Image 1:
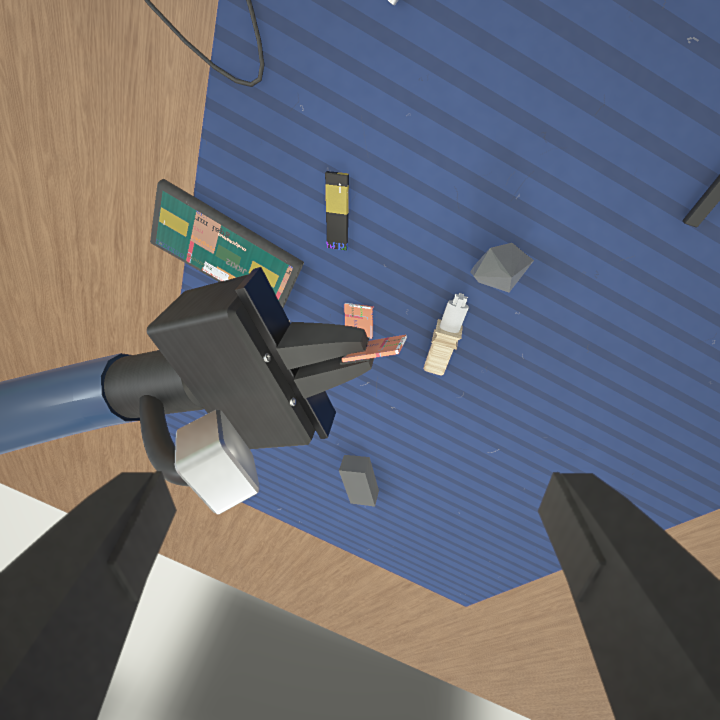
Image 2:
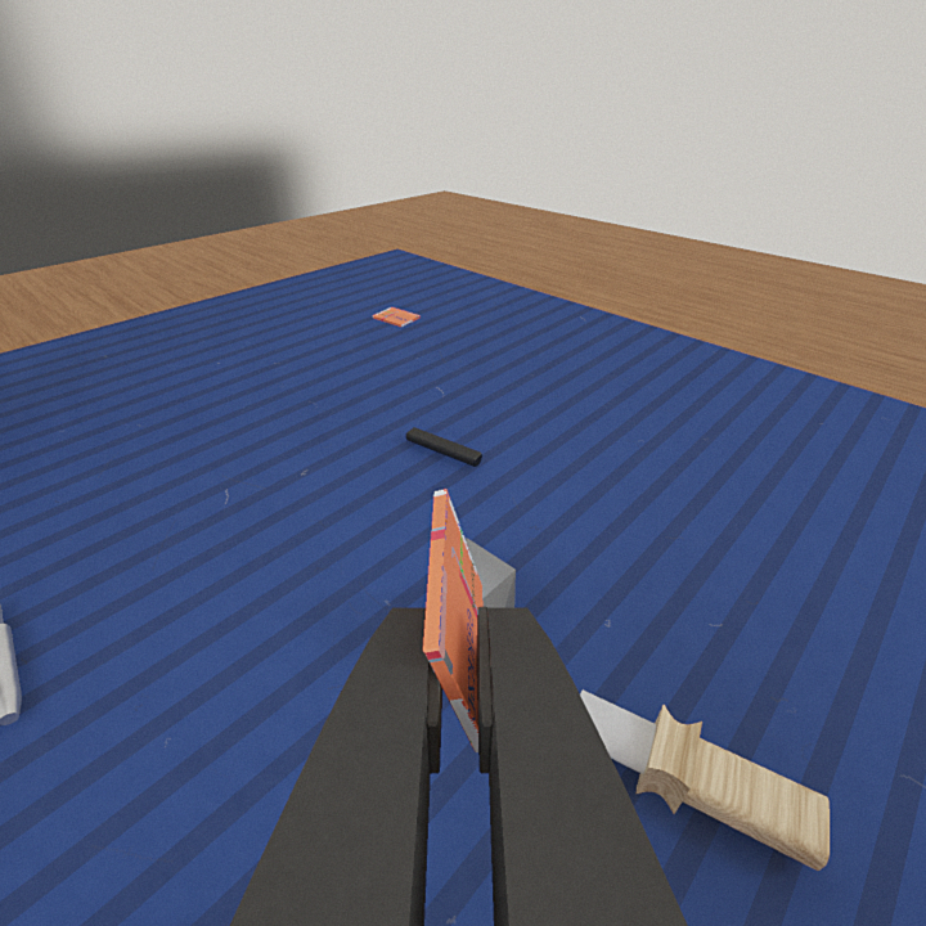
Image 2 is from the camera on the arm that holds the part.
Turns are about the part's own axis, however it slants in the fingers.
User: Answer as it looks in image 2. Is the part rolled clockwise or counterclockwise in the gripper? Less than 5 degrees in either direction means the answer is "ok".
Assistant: counterclockwise
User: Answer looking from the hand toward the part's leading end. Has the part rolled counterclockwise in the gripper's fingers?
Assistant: yes
